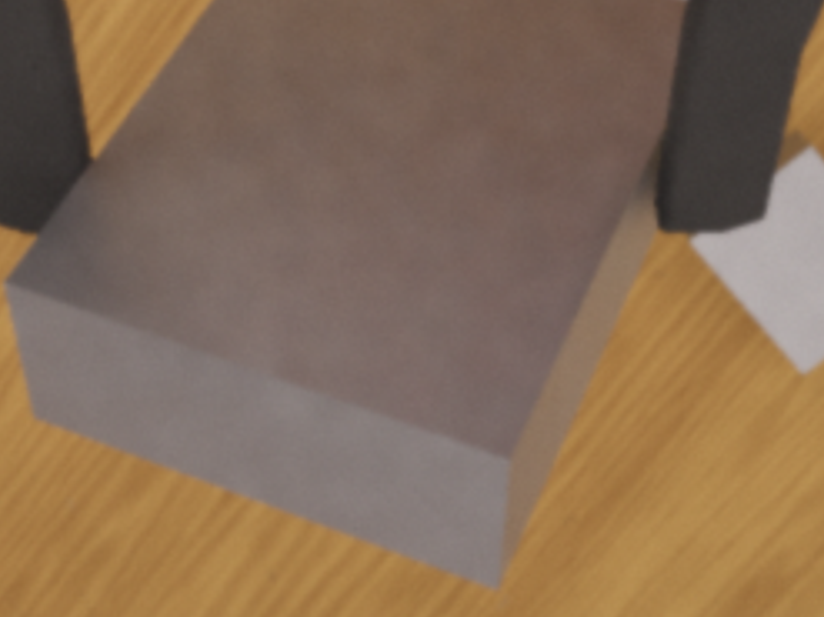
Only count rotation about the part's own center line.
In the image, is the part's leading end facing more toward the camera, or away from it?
away
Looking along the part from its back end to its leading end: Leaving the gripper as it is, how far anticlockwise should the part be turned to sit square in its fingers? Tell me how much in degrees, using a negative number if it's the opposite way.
24
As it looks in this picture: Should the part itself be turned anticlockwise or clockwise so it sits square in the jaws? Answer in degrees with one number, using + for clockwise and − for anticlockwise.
-24
